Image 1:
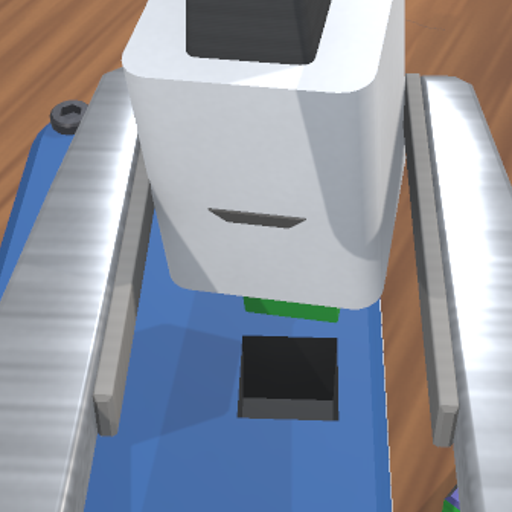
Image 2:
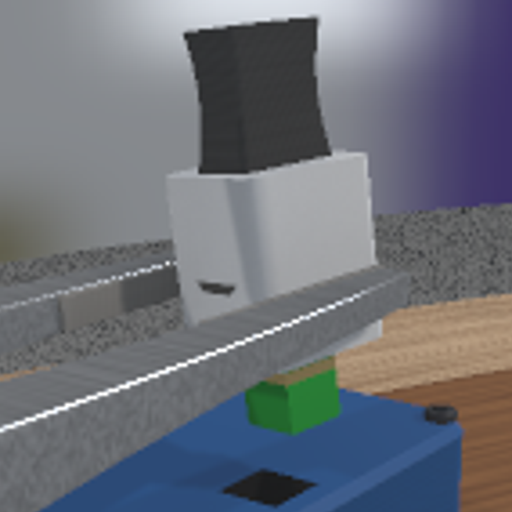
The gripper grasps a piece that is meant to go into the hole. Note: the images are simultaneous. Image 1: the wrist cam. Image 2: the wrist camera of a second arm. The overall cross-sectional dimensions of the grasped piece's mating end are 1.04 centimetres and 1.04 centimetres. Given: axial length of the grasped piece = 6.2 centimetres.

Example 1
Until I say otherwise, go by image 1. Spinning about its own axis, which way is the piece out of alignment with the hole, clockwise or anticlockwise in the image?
It's out clockwise.

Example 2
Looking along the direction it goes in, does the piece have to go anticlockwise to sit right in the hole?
Yes

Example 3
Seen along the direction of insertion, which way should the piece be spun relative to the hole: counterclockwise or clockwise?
It should be spun counterclockwise.

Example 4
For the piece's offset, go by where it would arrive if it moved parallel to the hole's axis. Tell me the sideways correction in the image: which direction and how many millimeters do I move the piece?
Left, 1.0 mm

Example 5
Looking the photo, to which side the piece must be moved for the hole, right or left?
Left

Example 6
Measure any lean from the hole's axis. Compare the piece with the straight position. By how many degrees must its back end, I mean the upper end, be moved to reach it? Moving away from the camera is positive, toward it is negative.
+3°

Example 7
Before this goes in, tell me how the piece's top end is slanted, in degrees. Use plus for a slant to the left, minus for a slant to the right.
+5°

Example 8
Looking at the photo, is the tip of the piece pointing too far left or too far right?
It's pointing too far right.

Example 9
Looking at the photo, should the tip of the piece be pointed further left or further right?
It should be pointed further left.

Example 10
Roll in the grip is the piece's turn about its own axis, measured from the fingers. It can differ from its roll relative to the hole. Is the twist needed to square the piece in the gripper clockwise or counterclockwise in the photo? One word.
counterclockwise

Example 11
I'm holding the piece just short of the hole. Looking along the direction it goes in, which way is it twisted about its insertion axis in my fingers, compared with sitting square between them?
Clockwise

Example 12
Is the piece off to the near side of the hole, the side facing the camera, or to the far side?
far
